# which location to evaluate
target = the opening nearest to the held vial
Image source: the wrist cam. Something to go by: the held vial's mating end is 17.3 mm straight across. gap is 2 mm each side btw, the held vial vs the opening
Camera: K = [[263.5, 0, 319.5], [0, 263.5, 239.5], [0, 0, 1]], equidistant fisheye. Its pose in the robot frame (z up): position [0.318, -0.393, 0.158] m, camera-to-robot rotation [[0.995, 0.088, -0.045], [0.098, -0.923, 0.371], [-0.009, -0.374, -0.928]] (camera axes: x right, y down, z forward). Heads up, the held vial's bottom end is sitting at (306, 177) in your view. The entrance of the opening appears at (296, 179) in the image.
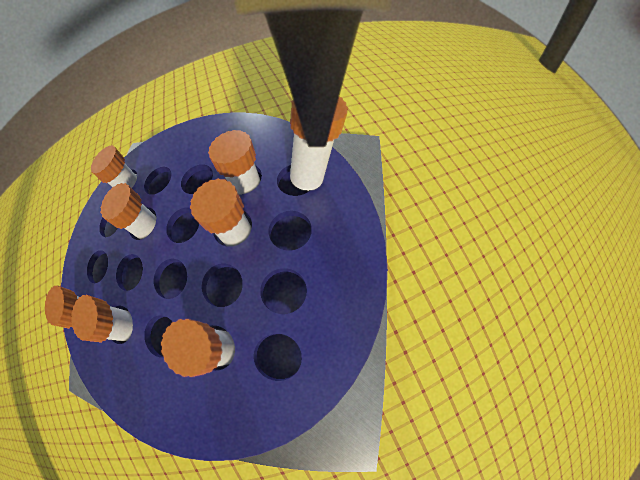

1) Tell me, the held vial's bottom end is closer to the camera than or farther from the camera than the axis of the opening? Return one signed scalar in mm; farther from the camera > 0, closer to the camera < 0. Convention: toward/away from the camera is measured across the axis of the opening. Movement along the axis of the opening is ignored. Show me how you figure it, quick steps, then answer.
Tip at (306, 177), opening at (296, 179)
Gap along the axis ≈ 3.2 mm
Pushed straight in, it lands at (306, 181)
Its miss has a component of 3.2 px closer to the camera
Scale that way ≈ 1.52 px/mm
Offset = 3.2 / 1.52 = 2.1 mm
=> -2.1
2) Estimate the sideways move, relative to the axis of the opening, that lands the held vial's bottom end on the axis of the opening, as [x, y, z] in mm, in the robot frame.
[-5.8, 0.8, 0.0]
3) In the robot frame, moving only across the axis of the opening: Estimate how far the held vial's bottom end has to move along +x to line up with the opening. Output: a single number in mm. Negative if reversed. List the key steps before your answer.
Move right ≈ -5.5 mm, along [0.97, 0.23, 0.00]
Move farther from the camera ≈ 2.1 mm, along [-0.23, 0.97, 0.00]
x: -5.5 × 0.97 + 2.1 × -0.23 = -5.8 mm
=> -5.8
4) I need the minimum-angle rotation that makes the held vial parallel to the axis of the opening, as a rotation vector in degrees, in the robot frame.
[2, -9, 0]
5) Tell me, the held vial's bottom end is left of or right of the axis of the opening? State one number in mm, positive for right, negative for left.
5.5
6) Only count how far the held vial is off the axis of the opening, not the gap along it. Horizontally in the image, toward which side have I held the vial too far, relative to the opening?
The right.
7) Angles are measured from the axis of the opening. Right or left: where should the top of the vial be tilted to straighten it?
left
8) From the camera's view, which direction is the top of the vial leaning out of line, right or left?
Right
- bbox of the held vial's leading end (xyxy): [291, 166, 321, 189]
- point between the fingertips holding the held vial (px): (316, 121)
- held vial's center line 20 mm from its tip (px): (311, 152)
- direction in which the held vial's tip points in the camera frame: [-0.15, 0.39, 0.91]
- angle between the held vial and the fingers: 9 degrees
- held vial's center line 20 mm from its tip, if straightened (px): (304, 152)
